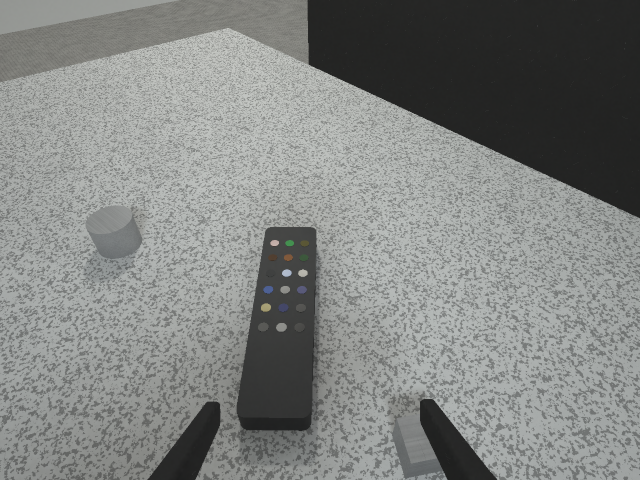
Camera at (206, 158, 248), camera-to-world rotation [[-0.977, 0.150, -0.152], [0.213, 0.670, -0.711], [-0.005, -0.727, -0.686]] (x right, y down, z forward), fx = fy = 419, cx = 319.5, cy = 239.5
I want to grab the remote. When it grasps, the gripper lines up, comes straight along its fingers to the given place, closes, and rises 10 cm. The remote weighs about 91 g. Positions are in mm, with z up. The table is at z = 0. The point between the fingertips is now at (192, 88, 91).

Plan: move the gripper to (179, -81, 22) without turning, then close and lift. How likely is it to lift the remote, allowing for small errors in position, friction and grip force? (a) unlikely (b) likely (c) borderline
c

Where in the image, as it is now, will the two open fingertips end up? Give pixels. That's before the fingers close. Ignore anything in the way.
(242, 241) and (338, 240)
